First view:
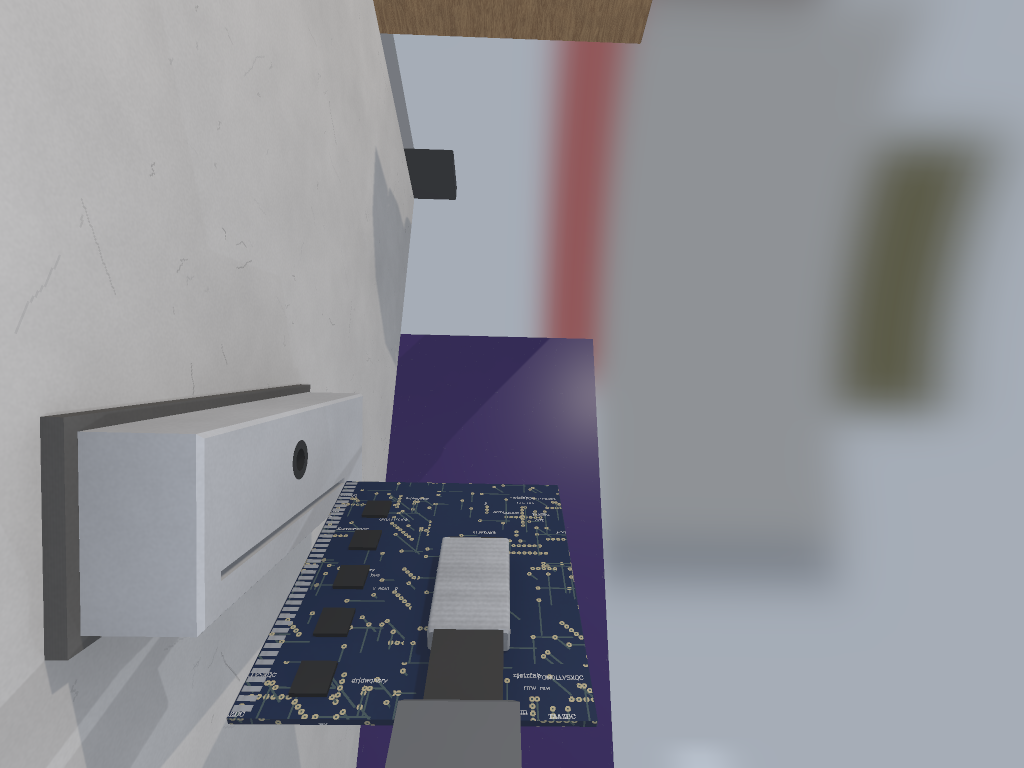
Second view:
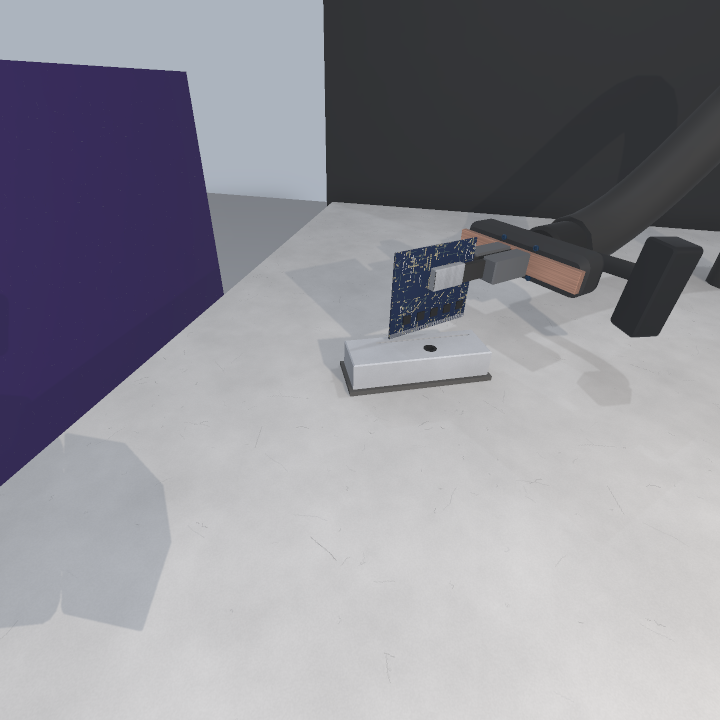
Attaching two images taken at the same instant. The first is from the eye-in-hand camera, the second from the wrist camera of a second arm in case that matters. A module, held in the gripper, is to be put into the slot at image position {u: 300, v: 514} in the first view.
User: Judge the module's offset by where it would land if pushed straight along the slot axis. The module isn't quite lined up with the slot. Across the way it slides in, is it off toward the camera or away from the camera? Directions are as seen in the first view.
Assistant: toward
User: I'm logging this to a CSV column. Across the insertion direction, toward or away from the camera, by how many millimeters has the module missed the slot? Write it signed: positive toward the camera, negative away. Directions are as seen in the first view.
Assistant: 2.7
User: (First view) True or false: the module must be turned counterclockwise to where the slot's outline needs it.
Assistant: False
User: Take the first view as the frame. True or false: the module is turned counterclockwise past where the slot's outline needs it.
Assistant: True
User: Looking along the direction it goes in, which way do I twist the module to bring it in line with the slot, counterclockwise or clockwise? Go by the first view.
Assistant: Twist it 20° clockwise.
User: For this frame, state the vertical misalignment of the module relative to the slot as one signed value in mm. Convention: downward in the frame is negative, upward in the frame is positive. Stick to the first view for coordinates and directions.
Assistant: -13.8 mm
